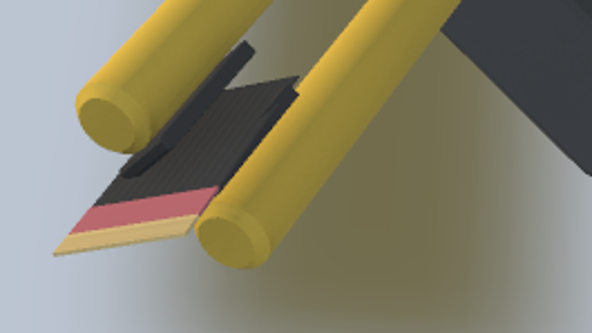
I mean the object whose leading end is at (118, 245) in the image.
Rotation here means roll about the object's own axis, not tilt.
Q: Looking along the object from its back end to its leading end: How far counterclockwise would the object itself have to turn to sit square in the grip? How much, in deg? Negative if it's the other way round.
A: -27
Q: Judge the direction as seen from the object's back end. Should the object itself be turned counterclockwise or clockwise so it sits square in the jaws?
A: clockwise
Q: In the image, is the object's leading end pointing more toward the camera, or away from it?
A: toward
